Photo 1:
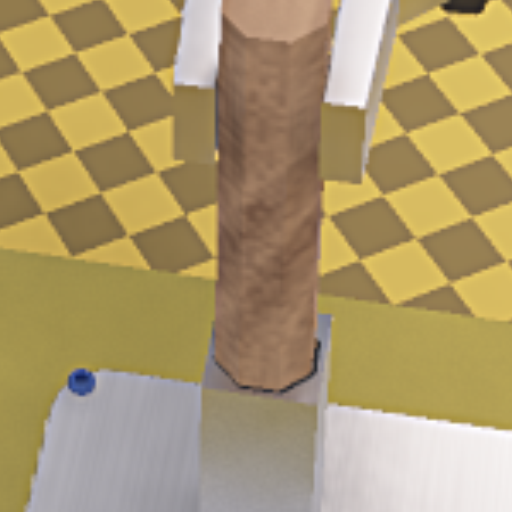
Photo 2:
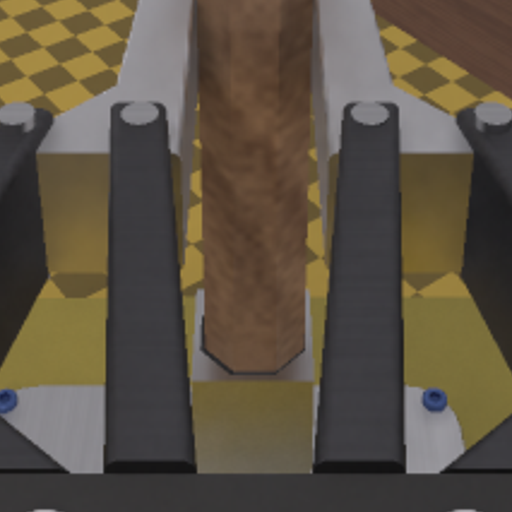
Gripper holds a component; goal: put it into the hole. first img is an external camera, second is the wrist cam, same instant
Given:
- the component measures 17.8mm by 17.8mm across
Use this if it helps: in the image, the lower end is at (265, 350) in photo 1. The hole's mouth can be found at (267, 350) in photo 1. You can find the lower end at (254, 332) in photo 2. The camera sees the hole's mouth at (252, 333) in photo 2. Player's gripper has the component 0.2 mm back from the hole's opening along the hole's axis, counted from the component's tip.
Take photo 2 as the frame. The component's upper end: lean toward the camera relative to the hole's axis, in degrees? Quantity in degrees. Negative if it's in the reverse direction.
0

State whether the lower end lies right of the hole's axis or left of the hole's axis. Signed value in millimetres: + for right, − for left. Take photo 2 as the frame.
+0.3

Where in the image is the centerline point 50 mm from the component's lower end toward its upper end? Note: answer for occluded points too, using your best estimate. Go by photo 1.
(271, 168)

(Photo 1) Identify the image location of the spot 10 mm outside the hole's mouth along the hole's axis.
(268, 316)

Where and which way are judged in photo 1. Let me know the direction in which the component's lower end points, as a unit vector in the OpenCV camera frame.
[0.08, 0.76, 0.65]

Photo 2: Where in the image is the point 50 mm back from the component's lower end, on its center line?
(254, 107)

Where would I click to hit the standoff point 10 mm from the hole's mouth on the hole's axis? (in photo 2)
(252, 291)

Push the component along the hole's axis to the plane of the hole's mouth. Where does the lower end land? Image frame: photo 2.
(254, 333)

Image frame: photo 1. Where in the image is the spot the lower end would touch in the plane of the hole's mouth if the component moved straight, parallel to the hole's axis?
(265, 350)
